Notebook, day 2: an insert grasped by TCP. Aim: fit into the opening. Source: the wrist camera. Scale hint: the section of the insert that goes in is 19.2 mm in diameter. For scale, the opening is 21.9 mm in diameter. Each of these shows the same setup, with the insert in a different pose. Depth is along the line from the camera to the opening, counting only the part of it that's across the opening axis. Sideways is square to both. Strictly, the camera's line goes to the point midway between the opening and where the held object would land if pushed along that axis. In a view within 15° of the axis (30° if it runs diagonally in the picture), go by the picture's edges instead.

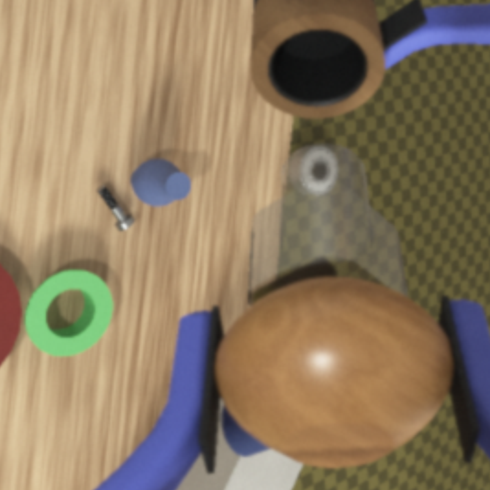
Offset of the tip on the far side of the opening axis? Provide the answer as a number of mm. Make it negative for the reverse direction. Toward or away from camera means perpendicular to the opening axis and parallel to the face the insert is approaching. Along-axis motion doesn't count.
14

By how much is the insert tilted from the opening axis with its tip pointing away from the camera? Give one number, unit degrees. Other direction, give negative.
3
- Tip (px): [322, 172]
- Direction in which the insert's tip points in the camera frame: [-0.02, -0.70, 0.72]

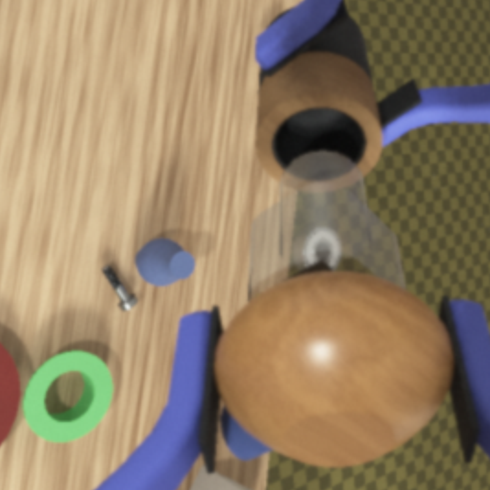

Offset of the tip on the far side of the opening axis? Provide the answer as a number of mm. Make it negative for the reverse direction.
0

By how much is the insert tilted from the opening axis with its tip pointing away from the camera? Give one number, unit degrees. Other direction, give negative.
0
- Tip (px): [321, 181]
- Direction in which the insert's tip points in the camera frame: [-0.02, -0.63, 0.77]

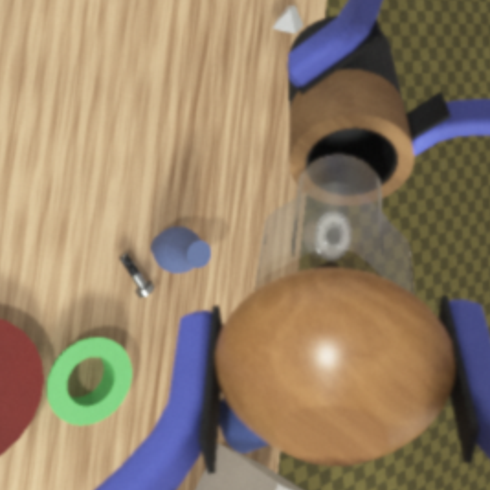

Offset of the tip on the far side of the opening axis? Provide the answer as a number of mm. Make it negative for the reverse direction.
-5

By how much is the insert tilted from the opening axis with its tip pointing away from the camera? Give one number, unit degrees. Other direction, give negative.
5
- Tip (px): [339, 186]
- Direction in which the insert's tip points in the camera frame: [0.06, -0.61, 0.79]

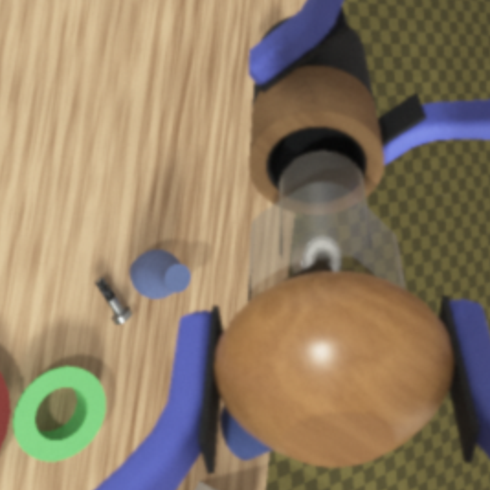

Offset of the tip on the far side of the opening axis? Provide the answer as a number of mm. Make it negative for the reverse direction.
3

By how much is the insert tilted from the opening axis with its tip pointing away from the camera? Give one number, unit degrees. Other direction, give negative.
0
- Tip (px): [321, 181]
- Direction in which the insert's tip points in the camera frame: [-0.02, -0.63, 0.77]

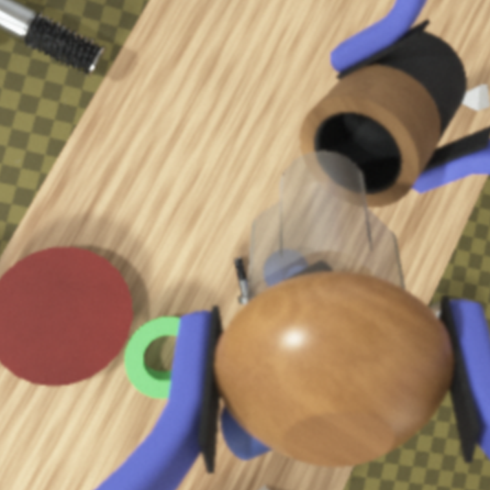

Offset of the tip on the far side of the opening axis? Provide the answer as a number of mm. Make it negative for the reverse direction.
1
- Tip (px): [321, 181]
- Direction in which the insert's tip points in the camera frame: [-0.02, -0.63, 0.77]

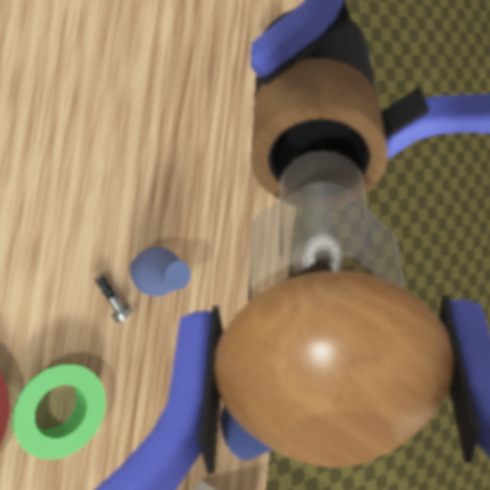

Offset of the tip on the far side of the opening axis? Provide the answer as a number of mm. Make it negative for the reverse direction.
5

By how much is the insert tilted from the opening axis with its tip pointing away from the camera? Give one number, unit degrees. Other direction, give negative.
0
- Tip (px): [321, 181]
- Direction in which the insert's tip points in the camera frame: [-0.02, -0.63, 0.77]

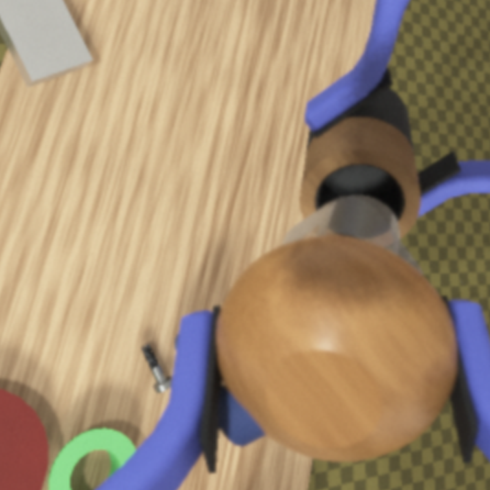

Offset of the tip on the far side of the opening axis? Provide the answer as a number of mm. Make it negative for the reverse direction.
-1

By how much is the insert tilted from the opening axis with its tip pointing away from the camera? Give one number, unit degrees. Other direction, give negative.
11
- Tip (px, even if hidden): [359, 230]
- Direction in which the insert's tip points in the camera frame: [0.17, -0.31, 0.94]

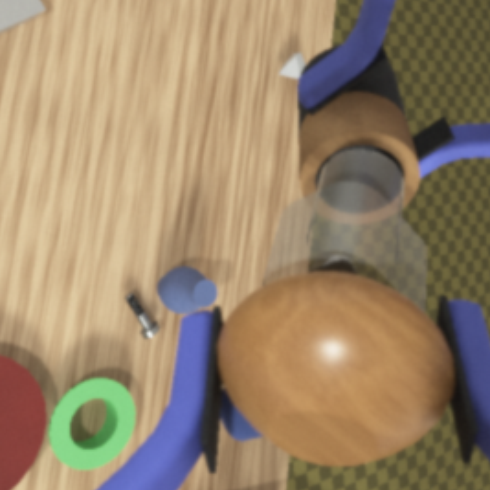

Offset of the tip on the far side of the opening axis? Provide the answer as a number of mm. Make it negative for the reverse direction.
-14

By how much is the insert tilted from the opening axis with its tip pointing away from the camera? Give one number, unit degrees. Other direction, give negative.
-2
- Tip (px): [362, 179]
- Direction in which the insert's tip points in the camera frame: [0.17, -0.65, 0.74]
